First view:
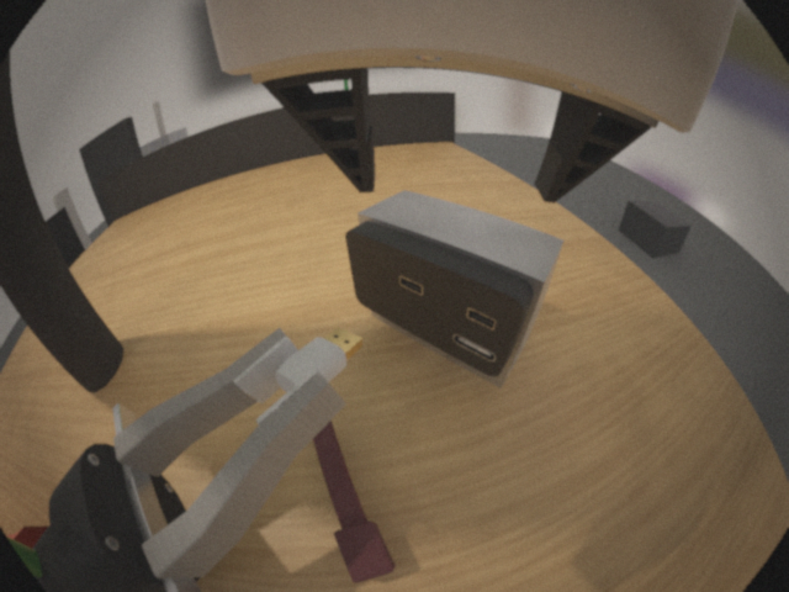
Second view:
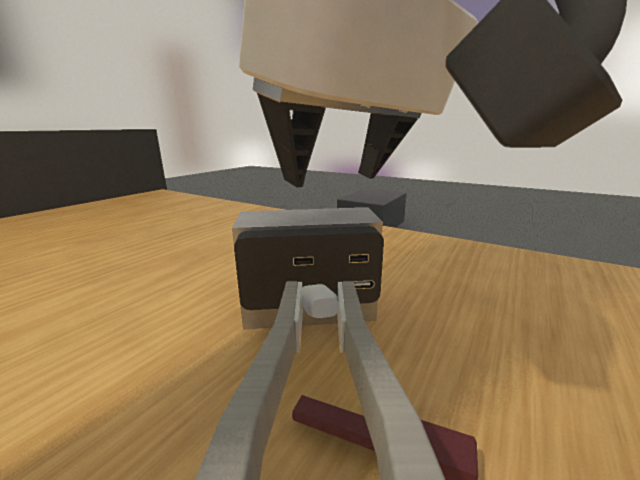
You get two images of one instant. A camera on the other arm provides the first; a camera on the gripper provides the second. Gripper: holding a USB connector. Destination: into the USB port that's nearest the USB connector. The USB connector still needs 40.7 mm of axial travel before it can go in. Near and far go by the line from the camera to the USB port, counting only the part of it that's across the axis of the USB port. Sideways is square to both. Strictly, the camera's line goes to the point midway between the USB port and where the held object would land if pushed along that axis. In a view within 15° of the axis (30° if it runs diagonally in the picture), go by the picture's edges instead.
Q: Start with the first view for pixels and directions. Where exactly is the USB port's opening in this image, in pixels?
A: [411, 285]

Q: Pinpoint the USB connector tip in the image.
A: [350, 336]

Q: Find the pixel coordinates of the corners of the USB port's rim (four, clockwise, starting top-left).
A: [400, 276], [421, 286], [421, 294], [401, 284]

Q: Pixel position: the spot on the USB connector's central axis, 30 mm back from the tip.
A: [296, 379]

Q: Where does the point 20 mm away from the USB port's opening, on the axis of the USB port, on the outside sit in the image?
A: [383, 309]

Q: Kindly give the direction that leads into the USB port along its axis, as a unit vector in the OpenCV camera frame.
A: [0.63, -0.54, 0.56]

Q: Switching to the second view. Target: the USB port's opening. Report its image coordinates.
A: [303, 261]

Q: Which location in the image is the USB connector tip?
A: [308, 289]

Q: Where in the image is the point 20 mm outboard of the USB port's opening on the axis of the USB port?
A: [305, 274]

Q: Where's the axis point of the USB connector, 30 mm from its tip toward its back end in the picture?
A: [322, 305]

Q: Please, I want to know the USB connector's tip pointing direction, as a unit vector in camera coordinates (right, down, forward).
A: [-0.25, -0.08, 0.96]

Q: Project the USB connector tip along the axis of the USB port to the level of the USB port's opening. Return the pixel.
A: [304, 259]

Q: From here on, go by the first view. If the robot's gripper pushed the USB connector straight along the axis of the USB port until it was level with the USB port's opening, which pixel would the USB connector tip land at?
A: [412, 283]

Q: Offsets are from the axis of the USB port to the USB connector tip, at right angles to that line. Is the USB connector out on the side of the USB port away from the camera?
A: No

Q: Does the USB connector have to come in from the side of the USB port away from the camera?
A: No

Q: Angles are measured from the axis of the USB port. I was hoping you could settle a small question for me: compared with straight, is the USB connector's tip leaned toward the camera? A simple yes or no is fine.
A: No

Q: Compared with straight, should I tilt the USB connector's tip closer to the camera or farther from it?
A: Closer to the camera.
